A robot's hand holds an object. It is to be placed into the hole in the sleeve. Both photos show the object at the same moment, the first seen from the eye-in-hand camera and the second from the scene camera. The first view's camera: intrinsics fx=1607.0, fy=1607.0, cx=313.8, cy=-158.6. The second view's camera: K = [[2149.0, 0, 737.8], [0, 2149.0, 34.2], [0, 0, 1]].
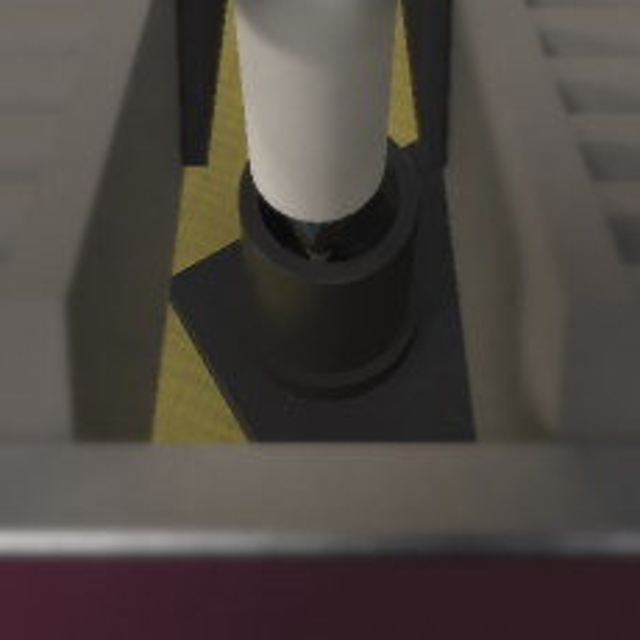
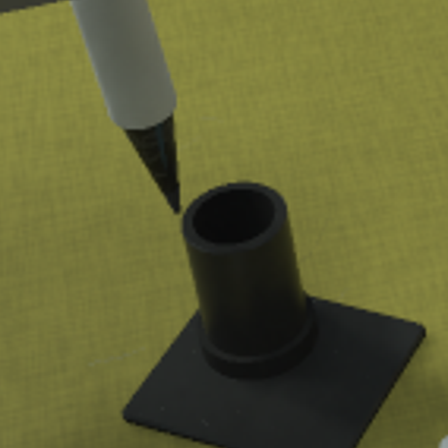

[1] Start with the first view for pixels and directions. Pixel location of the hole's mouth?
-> [329, 195]
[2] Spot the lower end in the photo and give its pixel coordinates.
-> [319, 259]
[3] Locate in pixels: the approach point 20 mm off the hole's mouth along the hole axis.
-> [330, 131]
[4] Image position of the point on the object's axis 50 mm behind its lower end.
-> [316, 103]
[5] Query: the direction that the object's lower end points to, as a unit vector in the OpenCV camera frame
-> [0.01, 0.56, 0.83]
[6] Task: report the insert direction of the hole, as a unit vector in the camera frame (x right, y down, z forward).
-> [0.00, 0.61, 0.79]
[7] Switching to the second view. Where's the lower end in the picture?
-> [177, 211]
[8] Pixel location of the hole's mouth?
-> [234, 216]
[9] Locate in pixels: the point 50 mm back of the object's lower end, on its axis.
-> [128, 59]
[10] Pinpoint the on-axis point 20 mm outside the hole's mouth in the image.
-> [221, 157]
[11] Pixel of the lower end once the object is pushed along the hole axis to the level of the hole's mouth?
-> [183, 237]
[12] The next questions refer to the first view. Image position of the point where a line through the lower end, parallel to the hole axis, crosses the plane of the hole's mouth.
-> [318, 283]
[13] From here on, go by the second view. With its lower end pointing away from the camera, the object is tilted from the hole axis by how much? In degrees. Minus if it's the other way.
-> 1
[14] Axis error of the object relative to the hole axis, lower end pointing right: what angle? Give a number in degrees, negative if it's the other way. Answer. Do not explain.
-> 3
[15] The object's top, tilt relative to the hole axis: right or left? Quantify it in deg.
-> left, 3°
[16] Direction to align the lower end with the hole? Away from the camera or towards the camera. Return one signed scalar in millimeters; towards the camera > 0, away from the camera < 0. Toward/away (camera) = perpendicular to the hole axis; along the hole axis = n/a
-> -3
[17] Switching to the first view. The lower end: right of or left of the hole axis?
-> left
